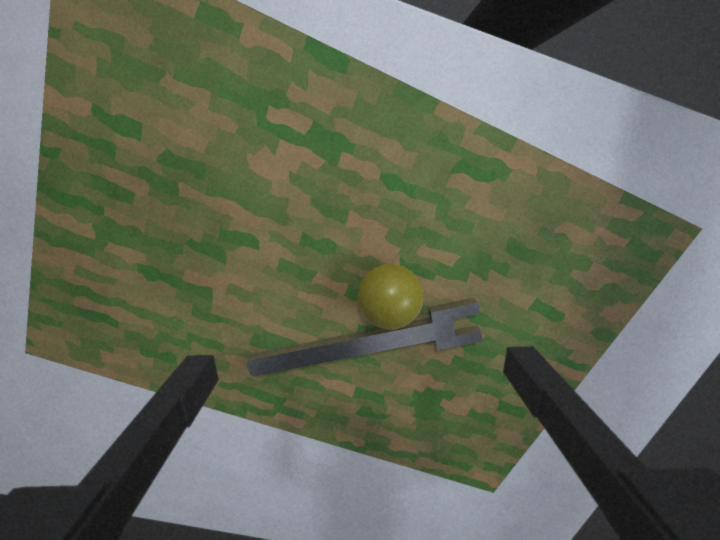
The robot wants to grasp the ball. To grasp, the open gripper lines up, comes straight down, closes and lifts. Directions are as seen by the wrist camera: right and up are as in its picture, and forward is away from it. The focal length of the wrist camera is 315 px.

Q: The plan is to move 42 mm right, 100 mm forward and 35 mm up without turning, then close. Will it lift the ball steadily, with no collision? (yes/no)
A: no

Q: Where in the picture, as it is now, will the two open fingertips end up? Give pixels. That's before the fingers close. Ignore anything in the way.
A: (347, 269) and (498, 265)

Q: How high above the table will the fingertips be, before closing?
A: 44 mm
